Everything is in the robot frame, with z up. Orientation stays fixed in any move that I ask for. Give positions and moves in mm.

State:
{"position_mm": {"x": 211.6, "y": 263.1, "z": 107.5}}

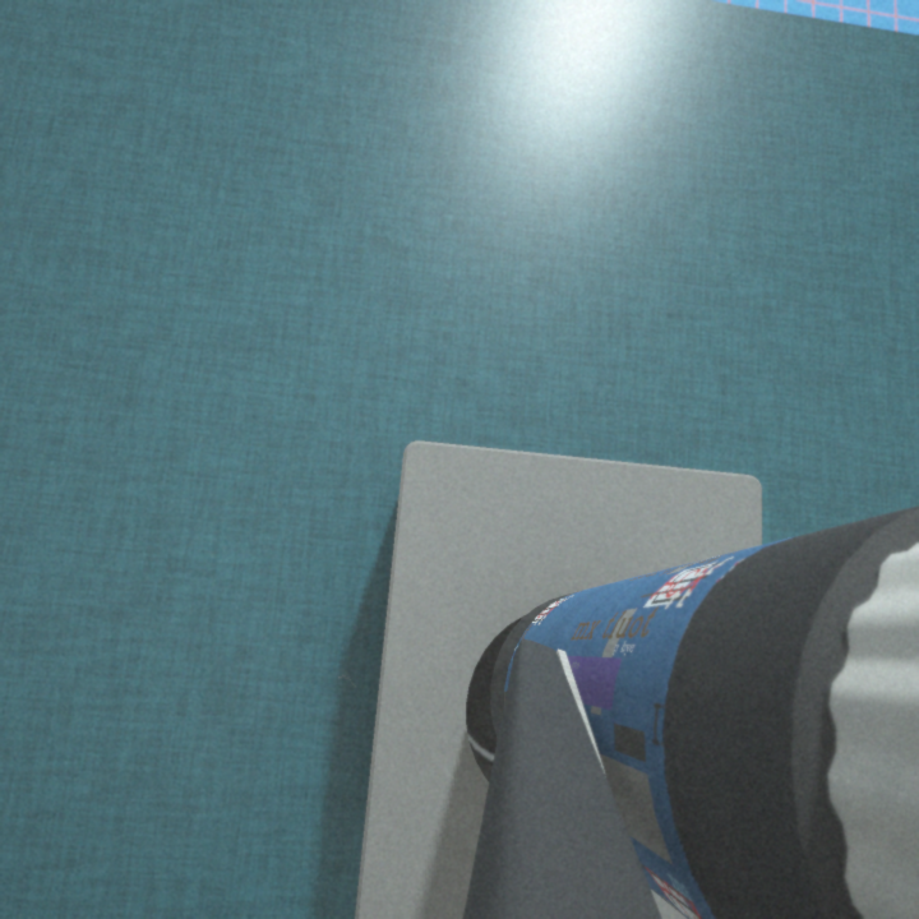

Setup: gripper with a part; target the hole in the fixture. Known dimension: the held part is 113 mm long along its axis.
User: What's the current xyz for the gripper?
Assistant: {"x": 211.6, "y": 263.1, "z": 107.5}
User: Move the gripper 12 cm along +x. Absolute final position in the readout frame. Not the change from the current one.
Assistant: {"x": 331.6, "y": 263.1, "z": 107.5}
